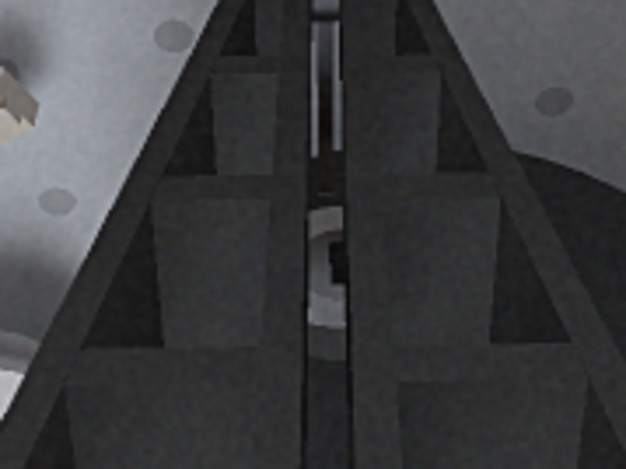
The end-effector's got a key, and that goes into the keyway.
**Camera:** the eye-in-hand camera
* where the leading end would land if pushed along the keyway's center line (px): [332, 287]
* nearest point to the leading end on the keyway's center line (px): [332, 165]
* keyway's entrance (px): [338, 263]
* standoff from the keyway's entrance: 22.0 mm
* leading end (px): [326, 189]

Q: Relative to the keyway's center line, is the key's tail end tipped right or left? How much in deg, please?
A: right, 3°

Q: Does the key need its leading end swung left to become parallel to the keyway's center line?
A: no
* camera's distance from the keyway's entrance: 20.1 cm

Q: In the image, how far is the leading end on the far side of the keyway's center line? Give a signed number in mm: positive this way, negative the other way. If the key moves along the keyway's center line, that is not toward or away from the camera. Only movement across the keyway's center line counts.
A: -5.0

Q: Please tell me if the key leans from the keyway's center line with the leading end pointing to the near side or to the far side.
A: near side

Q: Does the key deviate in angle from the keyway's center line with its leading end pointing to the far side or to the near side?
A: near side
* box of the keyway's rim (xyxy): [328, 241, 349, 285]
